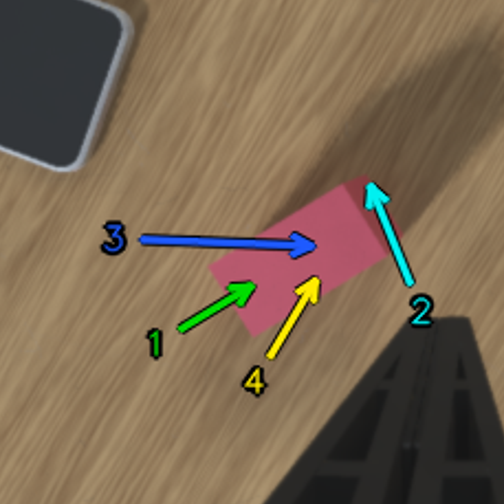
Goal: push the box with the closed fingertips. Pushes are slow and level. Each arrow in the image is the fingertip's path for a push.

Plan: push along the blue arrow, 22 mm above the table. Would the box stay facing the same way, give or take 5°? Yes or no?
No
